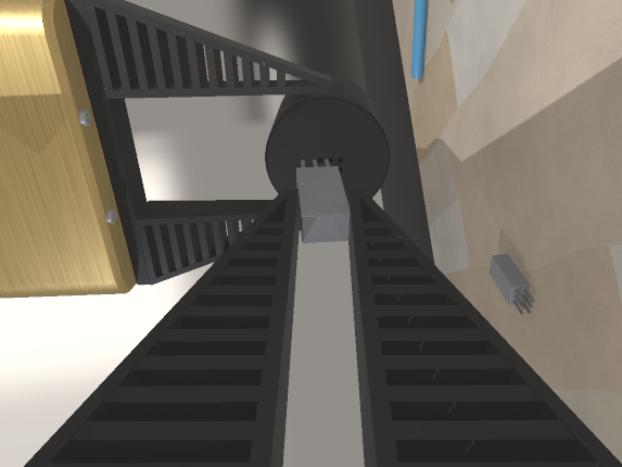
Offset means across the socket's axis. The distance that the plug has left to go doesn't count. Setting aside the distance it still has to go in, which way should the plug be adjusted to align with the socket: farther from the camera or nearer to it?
Farther
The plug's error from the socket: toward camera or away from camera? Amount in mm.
Toward camera, 7.3 mm.
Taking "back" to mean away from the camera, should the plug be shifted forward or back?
back
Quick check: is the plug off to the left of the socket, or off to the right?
It's off to the left.
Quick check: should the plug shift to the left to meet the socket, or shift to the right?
It should shift to the right.
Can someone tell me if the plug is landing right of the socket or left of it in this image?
It's landing left of it.
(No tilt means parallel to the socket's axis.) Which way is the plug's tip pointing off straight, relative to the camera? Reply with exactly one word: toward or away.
toward
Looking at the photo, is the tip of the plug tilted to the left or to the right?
To the left.
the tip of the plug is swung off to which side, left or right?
left
